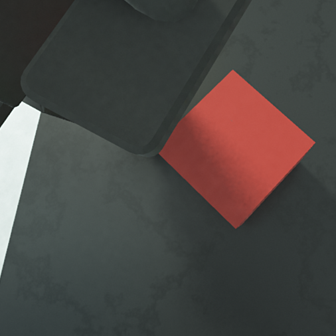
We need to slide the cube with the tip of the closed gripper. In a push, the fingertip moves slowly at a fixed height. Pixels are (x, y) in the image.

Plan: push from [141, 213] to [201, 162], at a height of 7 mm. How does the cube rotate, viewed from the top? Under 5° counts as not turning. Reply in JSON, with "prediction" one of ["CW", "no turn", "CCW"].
{"prediction": "CW"}
